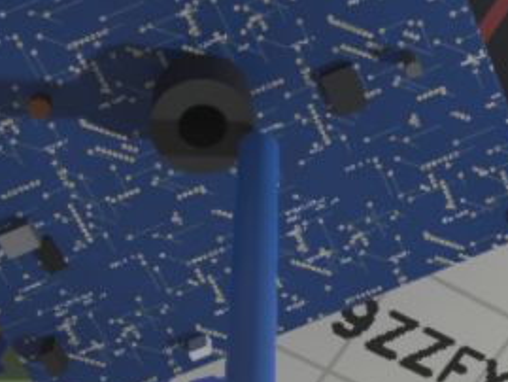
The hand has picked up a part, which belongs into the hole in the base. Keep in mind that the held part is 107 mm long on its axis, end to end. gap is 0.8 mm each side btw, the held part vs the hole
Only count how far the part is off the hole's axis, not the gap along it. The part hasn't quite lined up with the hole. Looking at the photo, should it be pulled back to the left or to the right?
It should be pulled back to the left.
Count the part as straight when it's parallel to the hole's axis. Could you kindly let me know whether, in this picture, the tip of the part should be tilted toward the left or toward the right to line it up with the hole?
The tip should be tilted toward the left.
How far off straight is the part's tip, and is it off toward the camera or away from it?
6.0°, toward the camera
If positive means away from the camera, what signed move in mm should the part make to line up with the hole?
-3.0 mm
